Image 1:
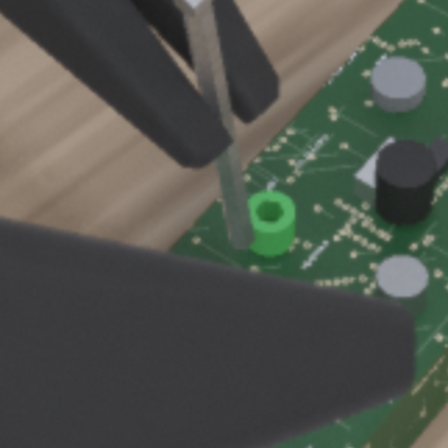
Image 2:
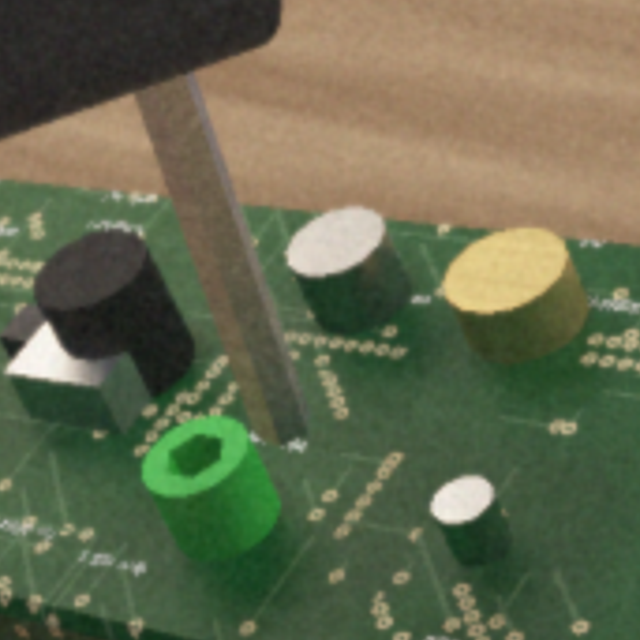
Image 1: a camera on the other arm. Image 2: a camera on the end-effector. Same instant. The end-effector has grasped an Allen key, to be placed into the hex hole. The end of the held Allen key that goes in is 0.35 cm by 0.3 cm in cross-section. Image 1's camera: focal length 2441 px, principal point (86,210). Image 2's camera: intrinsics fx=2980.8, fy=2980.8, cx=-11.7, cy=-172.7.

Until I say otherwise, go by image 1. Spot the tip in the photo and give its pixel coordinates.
(242,239)
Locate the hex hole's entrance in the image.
(269,211)
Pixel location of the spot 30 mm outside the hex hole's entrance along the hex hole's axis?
(270,60)
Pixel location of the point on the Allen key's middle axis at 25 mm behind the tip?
(221,135)
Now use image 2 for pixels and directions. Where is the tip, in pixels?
(284,427)
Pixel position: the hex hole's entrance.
(194,455)
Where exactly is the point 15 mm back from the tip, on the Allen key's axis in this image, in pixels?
(214,228)
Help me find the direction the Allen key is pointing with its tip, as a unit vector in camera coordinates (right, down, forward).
[0.30, 0.81, 0.50]
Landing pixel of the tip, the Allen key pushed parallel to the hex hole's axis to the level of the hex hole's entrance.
(300,461)
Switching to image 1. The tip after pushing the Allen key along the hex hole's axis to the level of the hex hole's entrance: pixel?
(242,251)
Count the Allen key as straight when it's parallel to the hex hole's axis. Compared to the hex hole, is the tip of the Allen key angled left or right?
Right.
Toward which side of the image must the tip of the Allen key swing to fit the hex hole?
Left
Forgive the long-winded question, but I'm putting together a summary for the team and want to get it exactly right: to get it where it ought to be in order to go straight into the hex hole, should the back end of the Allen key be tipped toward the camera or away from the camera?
Away
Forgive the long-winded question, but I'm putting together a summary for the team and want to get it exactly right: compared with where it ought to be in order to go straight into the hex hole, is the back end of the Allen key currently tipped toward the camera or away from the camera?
Toward
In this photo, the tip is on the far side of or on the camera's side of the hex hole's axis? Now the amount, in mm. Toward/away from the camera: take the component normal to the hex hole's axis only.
6.3 mm to the camera's side
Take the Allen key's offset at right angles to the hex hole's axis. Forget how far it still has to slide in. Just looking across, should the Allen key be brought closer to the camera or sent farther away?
farther away
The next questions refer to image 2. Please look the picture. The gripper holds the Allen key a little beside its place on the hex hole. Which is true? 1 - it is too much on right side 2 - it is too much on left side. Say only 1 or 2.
1
